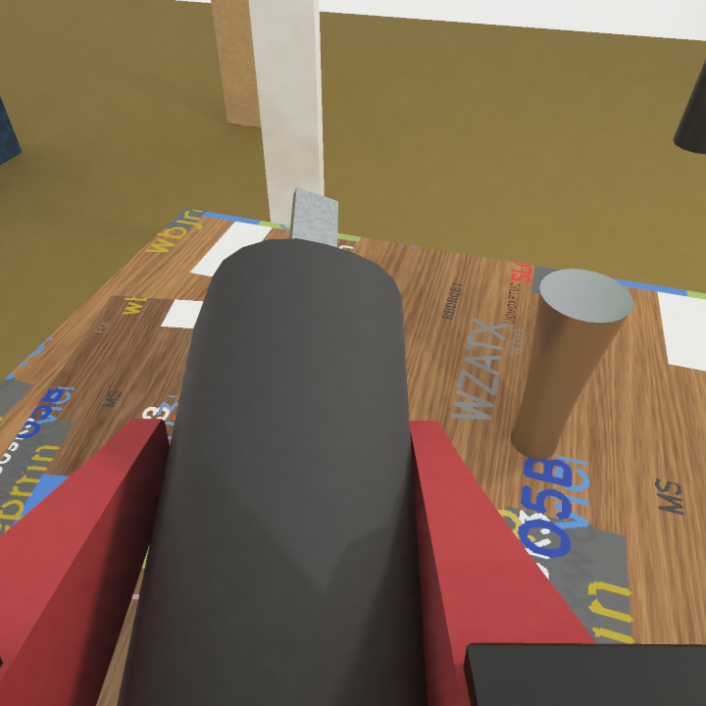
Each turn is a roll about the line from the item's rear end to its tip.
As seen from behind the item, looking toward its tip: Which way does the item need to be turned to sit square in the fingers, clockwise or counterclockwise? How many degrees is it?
24 degrees counterclockwise
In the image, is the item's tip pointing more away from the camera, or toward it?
Away
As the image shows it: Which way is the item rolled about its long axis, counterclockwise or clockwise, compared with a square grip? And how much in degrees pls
24 degrees clockwise
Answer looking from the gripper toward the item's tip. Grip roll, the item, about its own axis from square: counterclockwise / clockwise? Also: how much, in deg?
24 degrees clockwise
